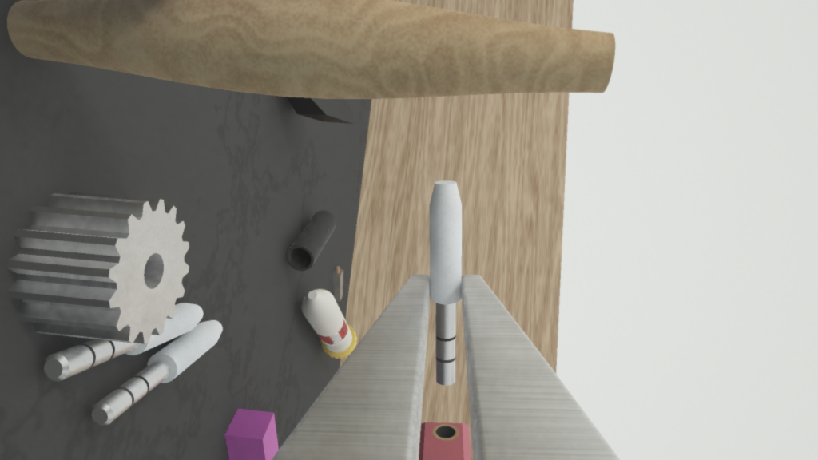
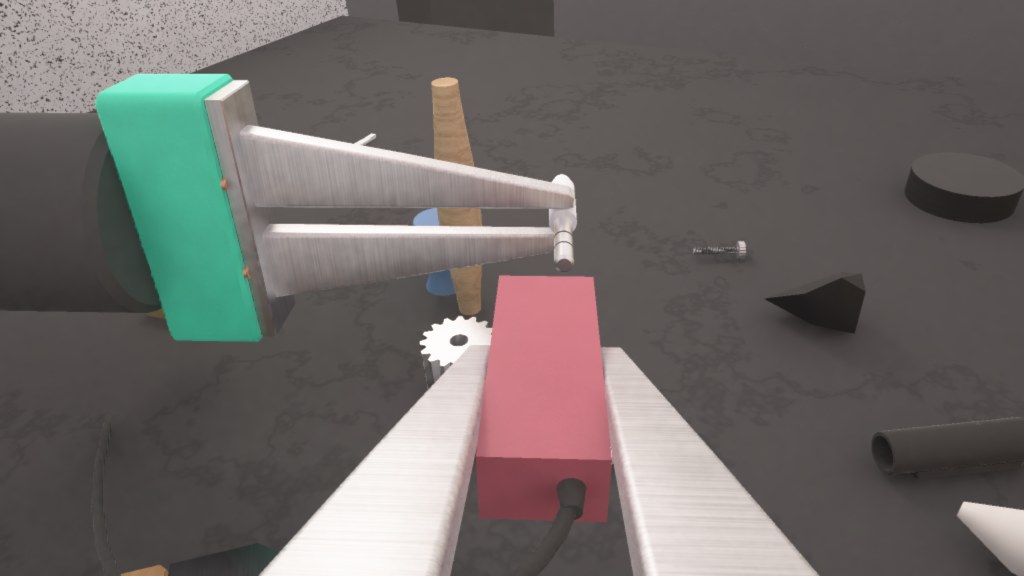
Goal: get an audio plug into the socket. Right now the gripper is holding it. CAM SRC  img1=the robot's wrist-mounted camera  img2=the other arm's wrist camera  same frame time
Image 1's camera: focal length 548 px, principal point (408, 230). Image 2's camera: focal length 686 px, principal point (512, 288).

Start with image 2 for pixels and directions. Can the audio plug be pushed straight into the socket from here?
Yes. It's lined up and straight, so guide it straight in.
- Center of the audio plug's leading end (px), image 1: (445, 382)
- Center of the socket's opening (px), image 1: (445, 432)
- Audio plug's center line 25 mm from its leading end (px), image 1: (445, 312)
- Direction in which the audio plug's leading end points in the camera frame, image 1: [0.02, 0.96, 0.27]
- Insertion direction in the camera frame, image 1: [0.02, 0.96, 0.27]
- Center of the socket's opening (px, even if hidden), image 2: (565, 296)
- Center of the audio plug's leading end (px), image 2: (564, 264)
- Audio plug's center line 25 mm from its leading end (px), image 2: (563, 229)
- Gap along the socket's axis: 19 mm
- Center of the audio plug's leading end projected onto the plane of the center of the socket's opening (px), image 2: (565, 296)
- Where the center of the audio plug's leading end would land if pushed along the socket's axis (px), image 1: (445, 432)
